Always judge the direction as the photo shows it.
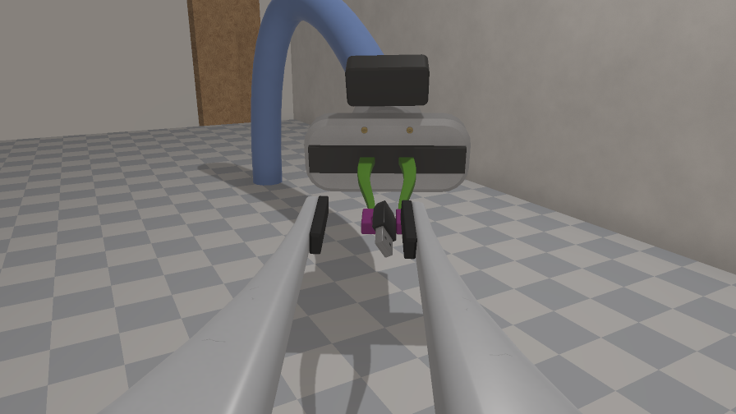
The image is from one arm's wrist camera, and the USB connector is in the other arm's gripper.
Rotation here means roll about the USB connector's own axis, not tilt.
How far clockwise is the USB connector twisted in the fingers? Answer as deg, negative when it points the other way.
-27
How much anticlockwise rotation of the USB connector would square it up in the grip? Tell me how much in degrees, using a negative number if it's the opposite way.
-27
